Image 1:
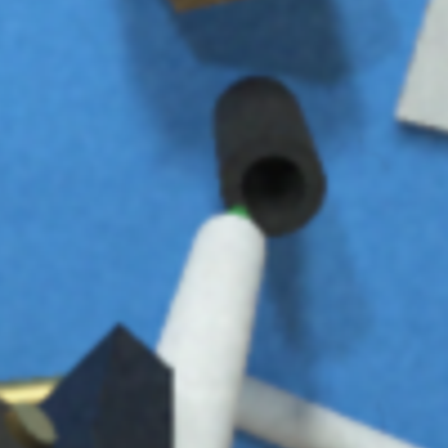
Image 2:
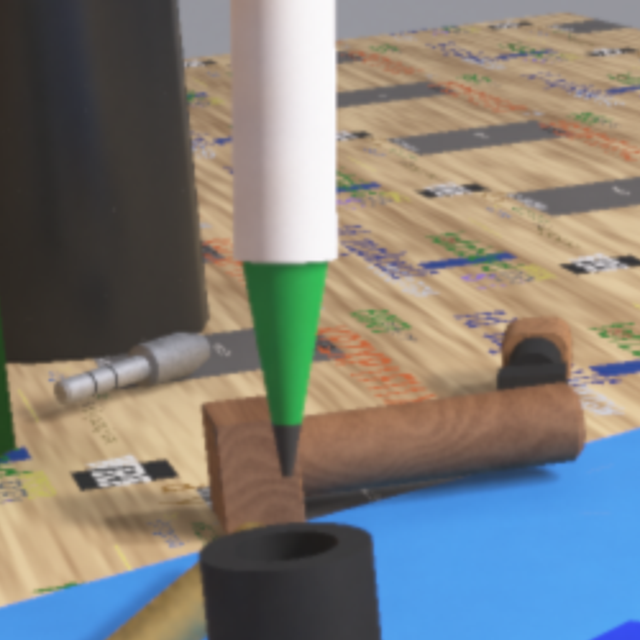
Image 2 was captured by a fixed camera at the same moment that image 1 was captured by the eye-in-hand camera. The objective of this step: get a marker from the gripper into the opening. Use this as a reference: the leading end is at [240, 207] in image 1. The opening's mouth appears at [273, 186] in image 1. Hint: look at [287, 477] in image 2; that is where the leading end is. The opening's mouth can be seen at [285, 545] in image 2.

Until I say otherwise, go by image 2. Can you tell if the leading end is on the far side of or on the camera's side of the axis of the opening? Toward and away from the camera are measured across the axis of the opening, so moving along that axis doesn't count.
Far side
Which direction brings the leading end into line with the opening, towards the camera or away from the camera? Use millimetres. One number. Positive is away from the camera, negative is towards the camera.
-7.4
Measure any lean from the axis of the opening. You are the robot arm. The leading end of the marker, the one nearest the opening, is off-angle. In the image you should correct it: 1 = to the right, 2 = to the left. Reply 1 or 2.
1
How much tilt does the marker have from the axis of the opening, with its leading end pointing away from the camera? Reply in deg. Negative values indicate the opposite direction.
-5
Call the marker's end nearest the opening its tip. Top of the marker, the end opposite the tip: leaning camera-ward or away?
Away
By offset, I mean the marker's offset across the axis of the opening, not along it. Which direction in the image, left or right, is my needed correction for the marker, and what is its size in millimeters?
Left, 1.1 mm
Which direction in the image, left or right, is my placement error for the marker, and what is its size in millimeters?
Right, 1.1 mm
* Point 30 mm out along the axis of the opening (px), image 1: [284, 233]
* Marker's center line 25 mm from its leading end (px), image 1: [231, 243]
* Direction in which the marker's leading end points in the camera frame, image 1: [0.15, -0.19, 0.97]
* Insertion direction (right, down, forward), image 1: [0.03, -0.23, 0.97]
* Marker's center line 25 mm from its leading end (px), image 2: [285, 285]
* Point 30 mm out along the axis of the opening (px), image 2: [263, 317]
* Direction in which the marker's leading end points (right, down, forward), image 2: [0.01, 0.99, 0.16]
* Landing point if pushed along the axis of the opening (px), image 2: [292, 530]
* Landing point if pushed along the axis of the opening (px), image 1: [239, 196]
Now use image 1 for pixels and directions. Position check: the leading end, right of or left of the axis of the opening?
Left
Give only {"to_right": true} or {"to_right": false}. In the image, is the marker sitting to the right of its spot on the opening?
{"to_right": false}
